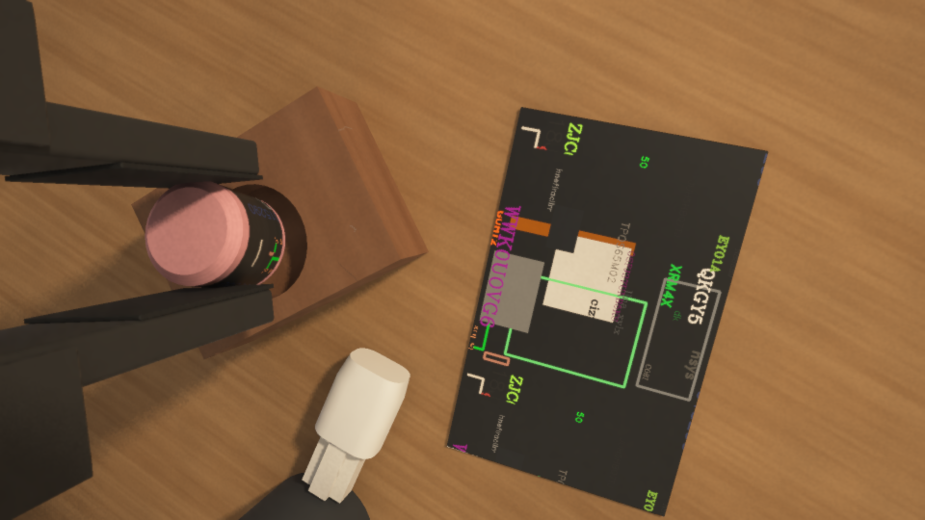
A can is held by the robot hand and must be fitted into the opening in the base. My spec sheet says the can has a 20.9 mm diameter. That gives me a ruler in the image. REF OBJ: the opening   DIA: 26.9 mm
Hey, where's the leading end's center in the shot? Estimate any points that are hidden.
(246, 243)
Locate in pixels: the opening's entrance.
(254, 242)
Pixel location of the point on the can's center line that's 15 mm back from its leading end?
(206, 235)
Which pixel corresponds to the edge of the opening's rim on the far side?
(205, 247)
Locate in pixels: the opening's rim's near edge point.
(306, 237)
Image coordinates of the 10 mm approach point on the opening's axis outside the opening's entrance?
(226, 245)
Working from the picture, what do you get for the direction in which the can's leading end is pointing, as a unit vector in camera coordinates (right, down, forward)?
[0.16, 0.09, 0.98]
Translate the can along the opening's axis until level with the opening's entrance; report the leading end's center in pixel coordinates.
(251, 243)
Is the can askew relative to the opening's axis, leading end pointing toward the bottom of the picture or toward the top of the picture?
Down
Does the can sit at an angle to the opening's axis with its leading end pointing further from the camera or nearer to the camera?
Further
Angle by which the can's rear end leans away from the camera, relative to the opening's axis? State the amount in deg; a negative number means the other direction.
-6
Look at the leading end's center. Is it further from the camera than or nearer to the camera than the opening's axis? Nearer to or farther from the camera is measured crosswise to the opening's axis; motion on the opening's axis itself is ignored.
Further
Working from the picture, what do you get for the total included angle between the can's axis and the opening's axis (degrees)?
11
